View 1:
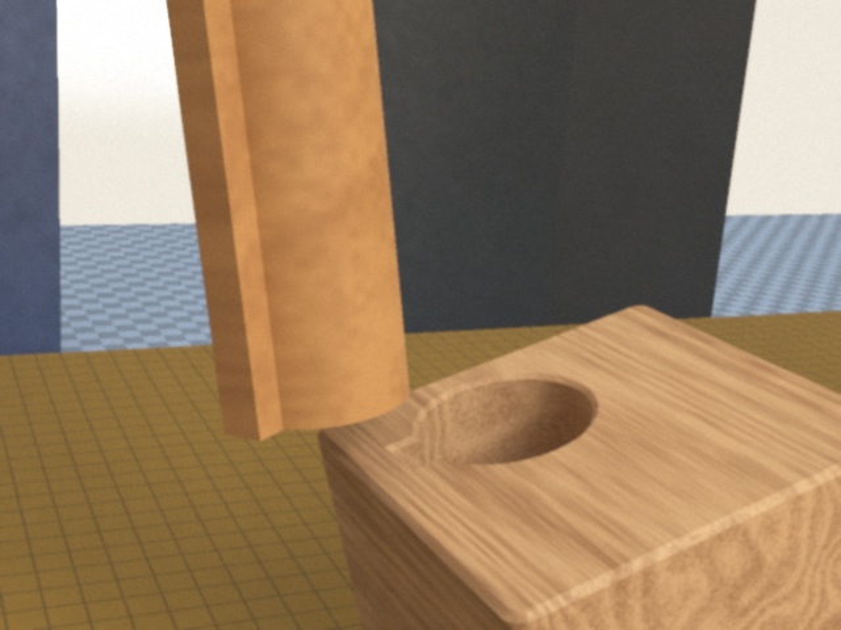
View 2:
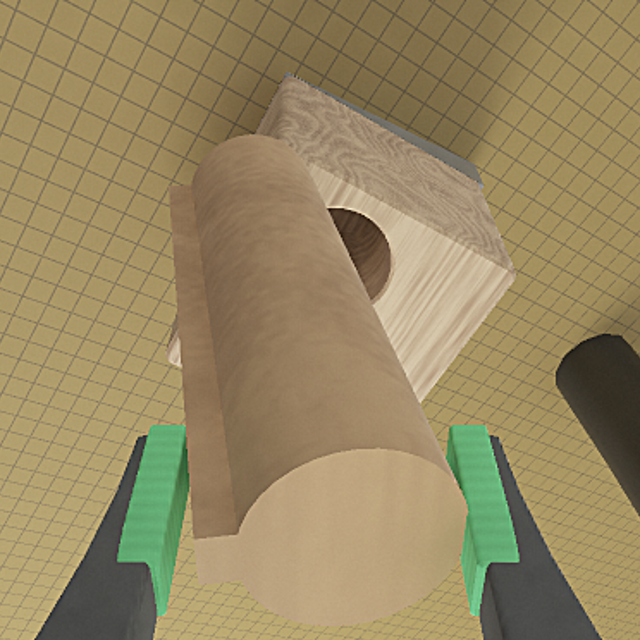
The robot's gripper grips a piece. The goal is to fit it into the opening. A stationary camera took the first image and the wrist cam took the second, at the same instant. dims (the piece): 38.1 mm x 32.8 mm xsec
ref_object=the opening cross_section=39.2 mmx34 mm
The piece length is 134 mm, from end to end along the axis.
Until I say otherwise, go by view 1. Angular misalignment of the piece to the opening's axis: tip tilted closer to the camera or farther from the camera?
closer

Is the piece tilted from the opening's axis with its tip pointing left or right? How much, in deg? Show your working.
Tip at (321, 399)
50 mm back along its center line: (291, 131)
If it were straight, that would be at (262, 141)
The difference has a component of 27.1 px right
At about 5.77 px/mm, that's 27.1 / 5.77 = 4.7 mm
Its tail end leans asin(4.7 / 50) = 5° that way, so its tip points left
Answer: left, 5 deg

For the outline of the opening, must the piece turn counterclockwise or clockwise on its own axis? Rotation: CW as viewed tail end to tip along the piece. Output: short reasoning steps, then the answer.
Across its tip, its midline runs from (257, 389) to (391, 409)
Matched to the opening, that would run from (292, 378) to (355, 422)
So it's rolled about 29° counterclockwise
Answer: clockwise

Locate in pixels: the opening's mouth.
(504, 415)

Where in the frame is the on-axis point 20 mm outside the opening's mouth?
(488, 321)

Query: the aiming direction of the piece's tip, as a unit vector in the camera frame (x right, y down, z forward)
[0.09, 0.96, 0.25]

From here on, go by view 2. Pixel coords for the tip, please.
(252, 197)

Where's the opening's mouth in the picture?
(333, 264)

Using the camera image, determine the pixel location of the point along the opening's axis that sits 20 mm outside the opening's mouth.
(335, 296)

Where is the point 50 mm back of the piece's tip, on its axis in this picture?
(276, 279)

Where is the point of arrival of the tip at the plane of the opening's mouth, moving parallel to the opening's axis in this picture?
(255, 181)

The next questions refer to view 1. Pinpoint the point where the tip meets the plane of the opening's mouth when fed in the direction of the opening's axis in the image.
(334, 452)
